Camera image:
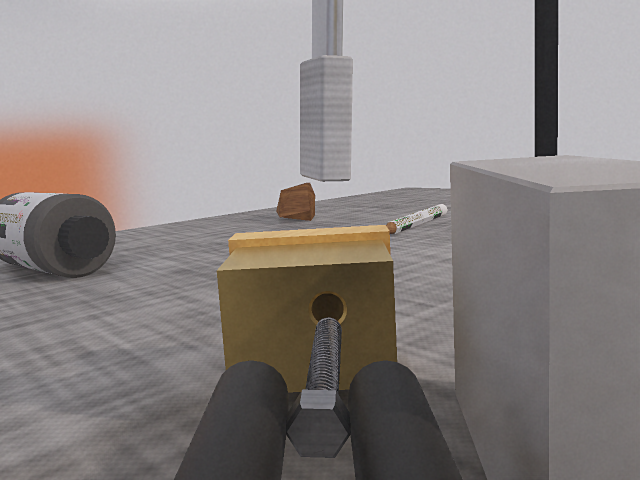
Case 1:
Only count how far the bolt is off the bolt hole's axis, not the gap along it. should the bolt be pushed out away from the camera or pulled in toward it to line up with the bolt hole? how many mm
pulled in toward the camera, 2.9 mm

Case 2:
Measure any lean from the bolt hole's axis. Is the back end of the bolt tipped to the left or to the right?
left

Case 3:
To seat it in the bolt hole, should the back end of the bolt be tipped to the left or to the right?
right

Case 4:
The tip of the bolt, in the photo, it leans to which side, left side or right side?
right

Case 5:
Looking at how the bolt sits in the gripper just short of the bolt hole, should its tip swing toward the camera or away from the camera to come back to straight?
Its tip should swing 4° away from the camera.

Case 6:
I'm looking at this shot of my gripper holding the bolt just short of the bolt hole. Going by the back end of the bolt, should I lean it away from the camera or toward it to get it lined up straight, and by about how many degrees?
Toward the camera, 4°

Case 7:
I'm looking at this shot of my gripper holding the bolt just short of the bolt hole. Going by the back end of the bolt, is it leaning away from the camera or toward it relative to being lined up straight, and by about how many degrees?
Away from the camera, 4°
